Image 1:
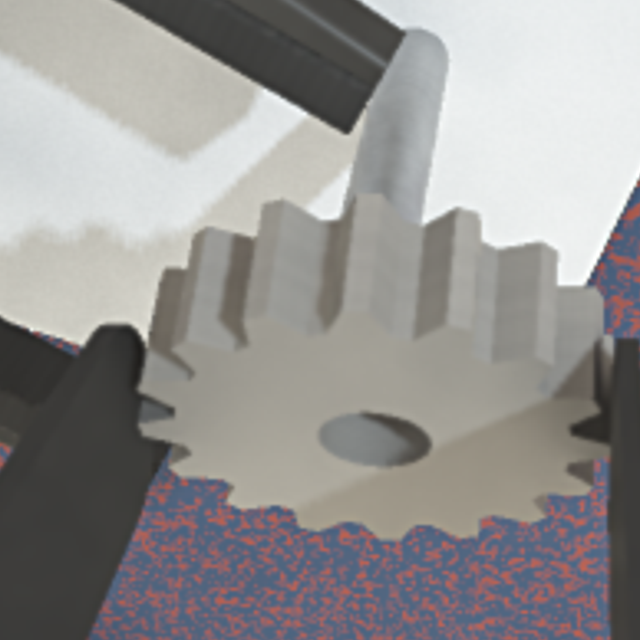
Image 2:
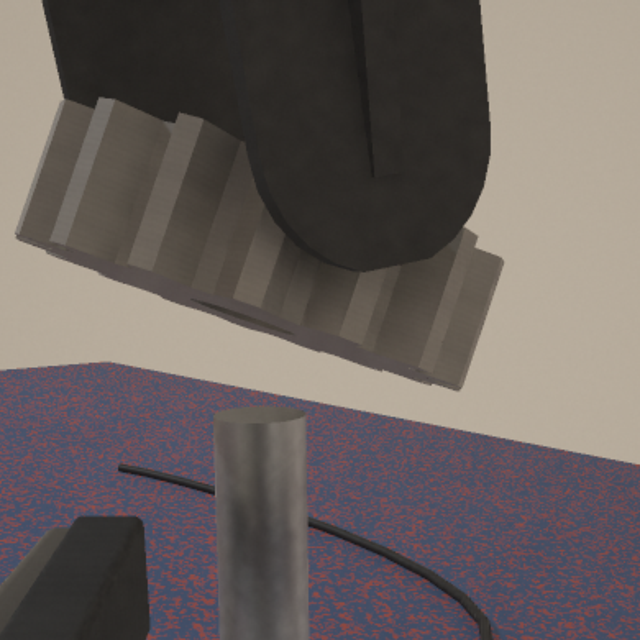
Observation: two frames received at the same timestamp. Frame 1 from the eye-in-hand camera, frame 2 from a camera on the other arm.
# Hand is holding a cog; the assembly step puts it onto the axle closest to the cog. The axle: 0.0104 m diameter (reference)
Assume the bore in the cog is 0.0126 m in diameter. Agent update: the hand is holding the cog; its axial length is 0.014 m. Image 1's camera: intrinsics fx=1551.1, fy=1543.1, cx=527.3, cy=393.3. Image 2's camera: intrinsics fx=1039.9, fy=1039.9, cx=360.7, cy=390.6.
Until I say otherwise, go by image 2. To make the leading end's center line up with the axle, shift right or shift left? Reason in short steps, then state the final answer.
Leading end at (243, 317), axle at (259, 414)
Gap along the axis ≈ 10.6 mm
Pushed straight on, it lands at (245, 409)
Its miss has a component of 13.7 px left
Scale that way ≈ 8.87 px/mm
Offset = 13.7 / 8.87 = 1.5 mm
Final answer: Right
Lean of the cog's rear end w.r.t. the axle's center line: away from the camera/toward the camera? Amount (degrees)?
Away, 8°
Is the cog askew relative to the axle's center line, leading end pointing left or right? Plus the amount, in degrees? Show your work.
Leading end at (243, 317)
10 mm back along its center line: (272, 233)
If it were straight, that would be at (241, 227)
The difference has a component of 30.6 px right
At about 8.94 px/mm, that's 30.6 / 8.94 = 3.4 mm
Its rear end leans asin(3.4 / 10) = 20° that way, so its leading end points left
Final answer: Left, 20°
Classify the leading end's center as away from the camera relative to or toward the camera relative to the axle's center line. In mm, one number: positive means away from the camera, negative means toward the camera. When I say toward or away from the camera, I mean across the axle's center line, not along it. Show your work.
Image 2: leading end at (243, 317), axle at (259, 414)
Image 1: leading end at (386, 332), axle at (367, 281)
Let g be the gap along the axis, d the offset away from image 2's camera, and s the offset to the right in image 2
s ≈ -1.5 mm
In image 2 it looks 11.0 mm out along the axis: 0.98 g + 0.19 d = 11.0
In image 1 it looks 3.4 mm across the axis (right is positive): 0.98 d - 0.17 s = 3.4
Solving: g = 10.6 mm, d = 3.2 mm
Final answer: 3.2
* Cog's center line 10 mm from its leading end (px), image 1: (378, 407)
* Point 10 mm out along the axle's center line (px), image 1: (357, 329)
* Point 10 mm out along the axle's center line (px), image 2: (257, 325)
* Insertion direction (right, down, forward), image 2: [0.01, 0.99, 0.16]
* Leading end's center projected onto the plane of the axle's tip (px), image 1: (396, 281)
